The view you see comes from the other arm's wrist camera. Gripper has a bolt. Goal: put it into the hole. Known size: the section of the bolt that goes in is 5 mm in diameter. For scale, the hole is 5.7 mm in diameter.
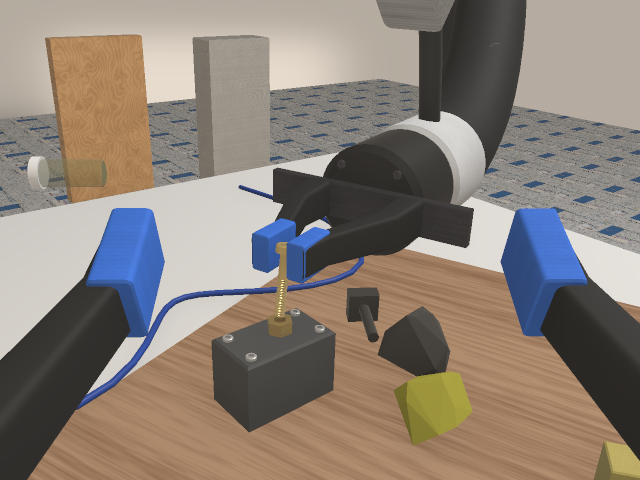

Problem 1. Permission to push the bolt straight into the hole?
Not yet. Swing the bolt's rear end 5° to the left and 8° toward the viewer, pivoting on its tip. Then slide it straight in.

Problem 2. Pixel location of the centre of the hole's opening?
(279, 319)

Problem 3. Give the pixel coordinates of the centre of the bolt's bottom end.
(279, 315)

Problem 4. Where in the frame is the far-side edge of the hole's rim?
(279, 316)

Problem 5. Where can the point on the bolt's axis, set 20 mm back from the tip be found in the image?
(283, 274)

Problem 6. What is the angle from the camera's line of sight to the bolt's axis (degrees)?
68

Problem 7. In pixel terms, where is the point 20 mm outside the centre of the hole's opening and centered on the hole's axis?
(279, 281)

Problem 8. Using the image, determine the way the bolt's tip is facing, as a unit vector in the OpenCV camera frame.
[-0.11, 0.96, 0.25]

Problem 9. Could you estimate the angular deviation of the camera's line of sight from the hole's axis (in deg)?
59

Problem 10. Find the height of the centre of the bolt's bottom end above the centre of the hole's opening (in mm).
2.1

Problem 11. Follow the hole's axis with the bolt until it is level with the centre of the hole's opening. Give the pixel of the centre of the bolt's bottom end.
(279, 319)
